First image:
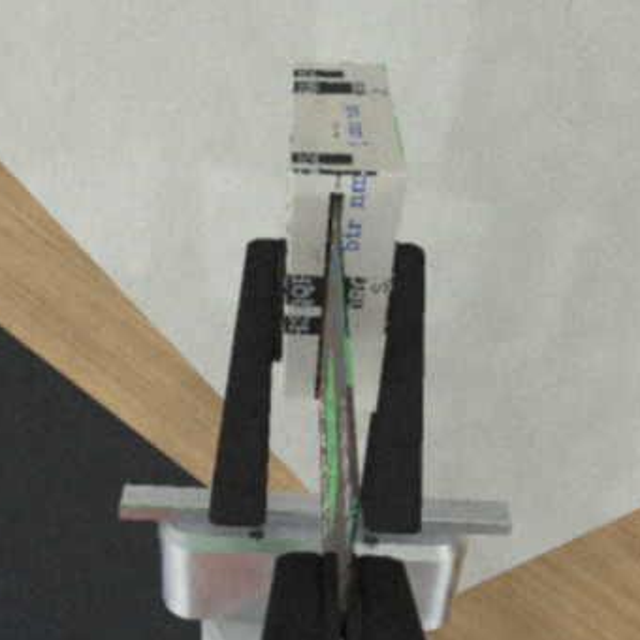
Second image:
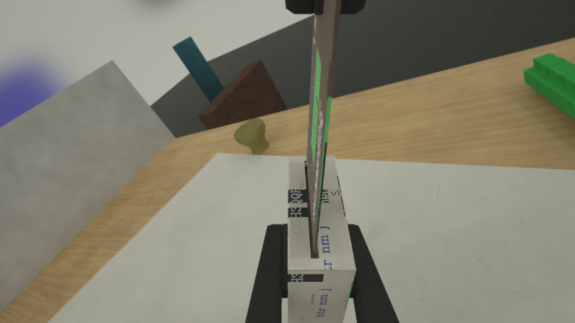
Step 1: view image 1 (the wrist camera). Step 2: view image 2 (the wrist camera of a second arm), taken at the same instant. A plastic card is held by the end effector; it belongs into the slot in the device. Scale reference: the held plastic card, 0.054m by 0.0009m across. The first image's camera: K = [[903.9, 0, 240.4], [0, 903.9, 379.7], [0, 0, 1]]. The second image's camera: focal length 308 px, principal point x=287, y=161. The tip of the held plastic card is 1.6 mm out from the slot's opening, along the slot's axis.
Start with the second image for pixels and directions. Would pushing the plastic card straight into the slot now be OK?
Yes. It's lined up and straight, so guide it straight in.

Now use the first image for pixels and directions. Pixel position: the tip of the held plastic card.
x=328, y=308

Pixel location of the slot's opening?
x=328, y=304

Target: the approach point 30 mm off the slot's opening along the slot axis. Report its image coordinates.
x=331, y=386

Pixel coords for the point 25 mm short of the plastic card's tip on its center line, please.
x=331, y=376

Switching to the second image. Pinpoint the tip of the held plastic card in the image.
x=310, y=198

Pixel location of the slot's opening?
x=310, y=201

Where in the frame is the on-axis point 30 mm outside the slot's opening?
x=314, y=145

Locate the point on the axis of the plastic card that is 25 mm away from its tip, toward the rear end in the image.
x=313, y=152

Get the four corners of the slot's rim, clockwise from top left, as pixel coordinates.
x=304, y=160, x=310, y=160, x=319, y=258, x=310, y=258

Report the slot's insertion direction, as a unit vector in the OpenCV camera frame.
[0.00, 0.78, 0.63]

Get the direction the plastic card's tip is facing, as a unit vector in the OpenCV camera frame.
[0.00, 0.78, 0.63]

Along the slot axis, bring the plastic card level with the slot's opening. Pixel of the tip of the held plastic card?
x=310, y=201

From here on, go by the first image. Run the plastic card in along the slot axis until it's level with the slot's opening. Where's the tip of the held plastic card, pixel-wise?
x=328, y=304
